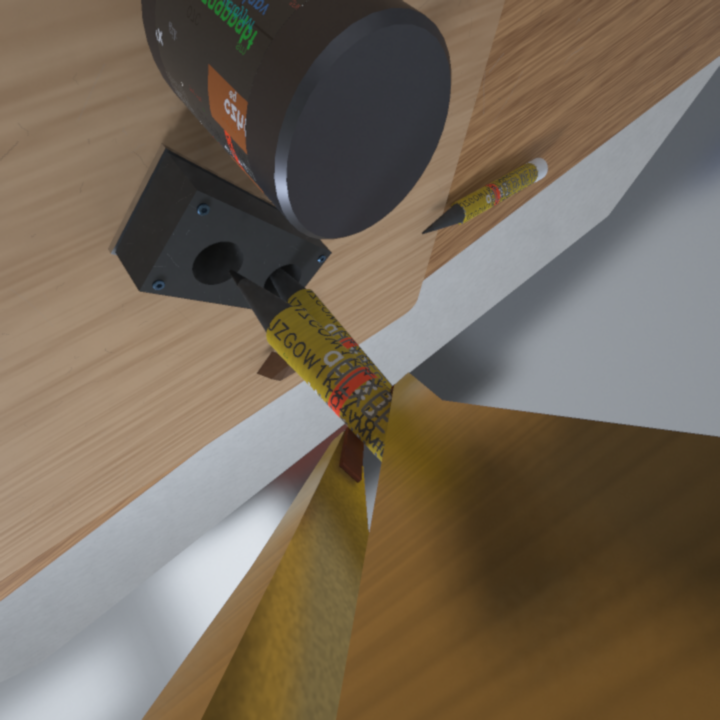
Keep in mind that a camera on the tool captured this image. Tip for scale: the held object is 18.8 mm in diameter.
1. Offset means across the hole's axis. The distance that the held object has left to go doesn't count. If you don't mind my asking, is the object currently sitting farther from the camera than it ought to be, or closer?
closer
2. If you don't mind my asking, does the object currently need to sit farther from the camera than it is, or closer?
farther
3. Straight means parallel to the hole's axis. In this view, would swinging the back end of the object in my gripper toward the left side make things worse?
No
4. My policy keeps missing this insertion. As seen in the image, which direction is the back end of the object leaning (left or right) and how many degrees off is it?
Right, 6 degrees
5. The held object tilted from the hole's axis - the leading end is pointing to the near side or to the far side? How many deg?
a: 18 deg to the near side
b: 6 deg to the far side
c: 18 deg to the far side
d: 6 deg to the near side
b
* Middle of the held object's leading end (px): x=231, y=271
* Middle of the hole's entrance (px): x=218, y=264
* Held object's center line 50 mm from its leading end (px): x=302, y=342
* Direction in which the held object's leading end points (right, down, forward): [-0.67, -0.62, 0.40]
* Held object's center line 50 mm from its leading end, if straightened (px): x=295, y=356
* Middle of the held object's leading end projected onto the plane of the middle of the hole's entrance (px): x=218, y=255
